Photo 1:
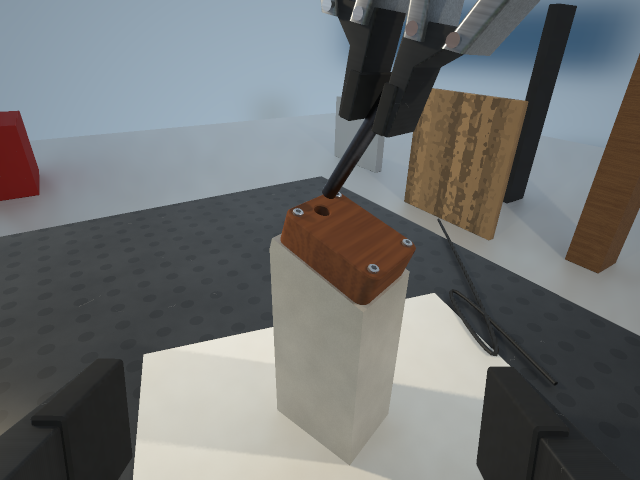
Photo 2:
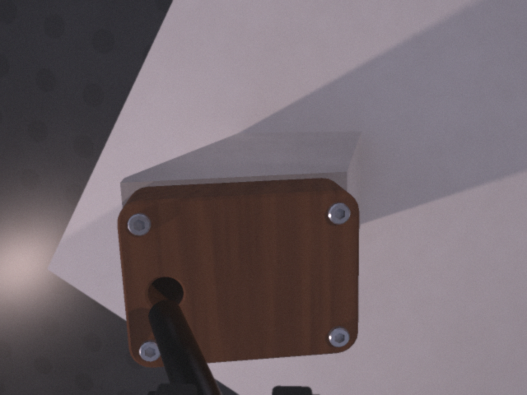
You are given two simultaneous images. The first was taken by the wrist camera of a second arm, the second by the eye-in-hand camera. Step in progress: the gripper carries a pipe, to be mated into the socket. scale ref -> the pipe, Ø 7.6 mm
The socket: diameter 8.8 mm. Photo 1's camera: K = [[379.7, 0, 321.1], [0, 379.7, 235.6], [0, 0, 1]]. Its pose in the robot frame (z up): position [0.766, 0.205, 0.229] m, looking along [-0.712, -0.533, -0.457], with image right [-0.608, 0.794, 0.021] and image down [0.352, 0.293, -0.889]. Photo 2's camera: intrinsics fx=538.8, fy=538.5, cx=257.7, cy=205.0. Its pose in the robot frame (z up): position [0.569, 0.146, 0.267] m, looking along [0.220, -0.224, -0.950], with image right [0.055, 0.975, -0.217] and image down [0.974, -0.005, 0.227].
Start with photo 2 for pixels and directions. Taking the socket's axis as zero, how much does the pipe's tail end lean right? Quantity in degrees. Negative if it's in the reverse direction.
14
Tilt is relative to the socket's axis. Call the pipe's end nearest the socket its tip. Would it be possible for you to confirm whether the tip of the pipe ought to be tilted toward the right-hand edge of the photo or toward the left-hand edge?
It ought to be tilted toward the right-hand edge.
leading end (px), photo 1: (328, 193)
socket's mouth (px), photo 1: (322, 210)
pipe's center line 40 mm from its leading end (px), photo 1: (366, 132)
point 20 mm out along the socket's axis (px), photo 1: (332, 178)
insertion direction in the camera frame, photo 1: [-0.26, 0.75, 0.60]
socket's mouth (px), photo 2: (165, 294)
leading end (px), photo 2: (165, 315)
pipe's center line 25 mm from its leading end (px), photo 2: (188, 373)
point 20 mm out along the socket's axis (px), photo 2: (158, 330)
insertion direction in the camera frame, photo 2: [-0.09, -0.22, 0.97]
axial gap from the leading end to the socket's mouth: 11.3 mm
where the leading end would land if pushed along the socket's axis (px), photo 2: (168, 296)
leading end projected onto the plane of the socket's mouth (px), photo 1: (322, 211)
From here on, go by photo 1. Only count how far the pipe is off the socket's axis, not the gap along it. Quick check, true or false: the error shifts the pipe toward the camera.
True
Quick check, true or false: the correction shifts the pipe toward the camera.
False
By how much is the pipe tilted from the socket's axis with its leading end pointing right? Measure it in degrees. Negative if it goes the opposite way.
-11
